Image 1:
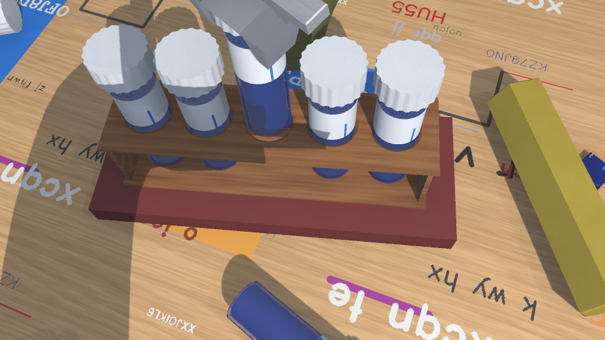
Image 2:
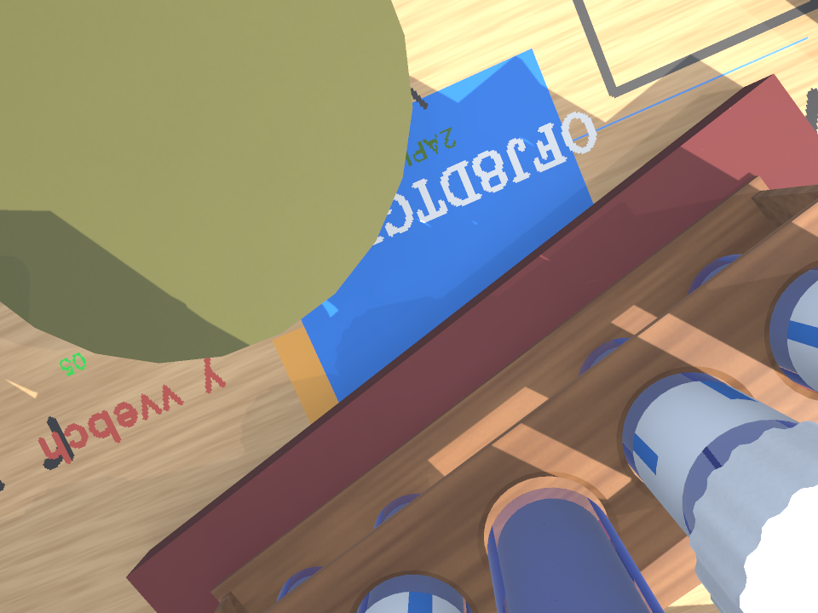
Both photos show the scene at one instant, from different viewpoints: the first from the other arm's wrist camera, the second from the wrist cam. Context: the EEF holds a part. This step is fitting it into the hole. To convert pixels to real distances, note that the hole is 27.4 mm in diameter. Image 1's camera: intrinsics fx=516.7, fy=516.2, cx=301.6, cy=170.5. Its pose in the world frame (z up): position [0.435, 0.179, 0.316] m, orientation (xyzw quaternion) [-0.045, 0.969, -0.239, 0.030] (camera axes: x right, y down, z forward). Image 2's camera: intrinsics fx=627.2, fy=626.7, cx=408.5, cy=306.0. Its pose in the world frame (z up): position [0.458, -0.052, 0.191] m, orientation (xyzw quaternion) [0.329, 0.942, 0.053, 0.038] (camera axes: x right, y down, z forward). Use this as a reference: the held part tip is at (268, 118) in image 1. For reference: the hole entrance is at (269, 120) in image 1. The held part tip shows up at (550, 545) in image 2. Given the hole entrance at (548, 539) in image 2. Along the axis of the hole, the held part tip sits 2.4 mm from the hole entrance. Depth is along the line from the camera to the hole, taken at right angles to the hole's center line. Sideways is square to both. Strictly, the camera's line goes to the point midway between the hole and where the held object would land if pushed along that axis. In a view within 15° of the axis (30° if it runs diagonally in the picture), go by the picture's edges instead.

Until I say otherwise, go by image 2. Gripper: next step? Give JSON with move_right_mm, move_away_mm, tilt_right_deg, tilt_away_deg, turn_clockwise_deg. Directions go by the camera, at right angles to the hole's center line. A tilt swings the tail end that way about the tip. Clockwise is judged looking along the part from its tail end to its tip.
{"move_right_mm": 0.1, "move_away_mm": -0.2, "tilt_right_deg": 0, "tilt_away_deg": 0, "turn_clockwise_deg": 0}
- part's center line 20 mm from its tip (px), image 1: (265, 98)
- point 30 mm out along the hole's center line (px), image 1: (264, 89)
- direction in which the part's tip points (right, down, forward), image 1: [0.04, 0.47, 0.88]
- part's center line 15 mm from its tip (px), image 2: (565, 586)
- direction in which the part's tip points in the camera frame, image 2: [0.04, -0.13, 0.99]
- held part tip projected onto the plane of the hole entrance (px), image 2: (548, 540)
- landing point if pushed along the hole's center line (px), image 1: (269, 120)
